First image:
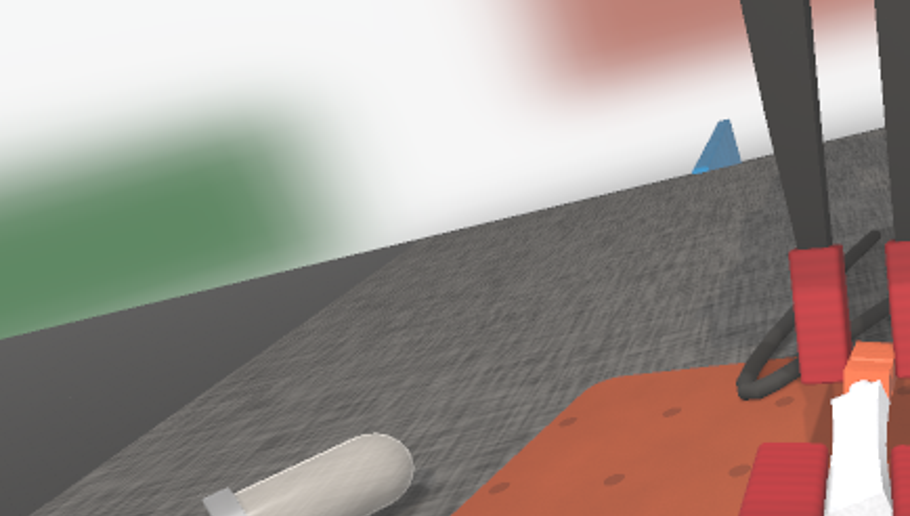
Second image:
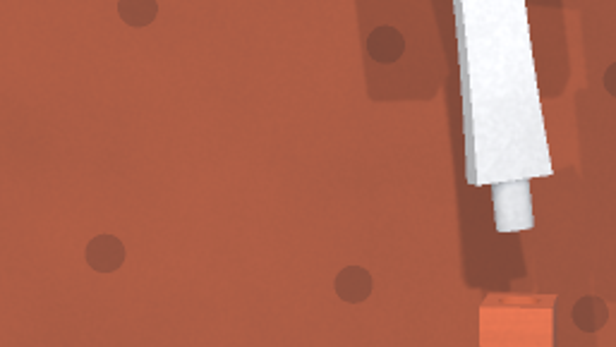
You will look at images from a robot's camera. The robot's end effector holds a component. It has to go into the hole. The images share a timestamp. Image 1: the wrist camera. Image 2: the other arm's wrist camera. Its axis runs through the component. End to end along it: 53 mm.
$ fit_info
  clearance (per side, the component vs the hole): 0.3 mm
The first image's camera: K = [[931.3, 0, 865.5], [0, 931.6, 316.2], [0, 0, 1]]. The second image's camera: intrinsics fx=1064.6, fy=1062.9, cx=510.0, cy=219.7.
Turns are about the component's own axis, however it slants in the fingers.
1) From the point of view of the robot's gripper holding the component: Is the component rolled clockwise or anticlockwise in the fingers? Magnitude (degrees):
25 degrees anticlockwise

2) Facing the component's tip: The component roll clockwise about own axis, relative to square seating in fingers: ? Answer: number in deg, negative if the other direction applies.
25
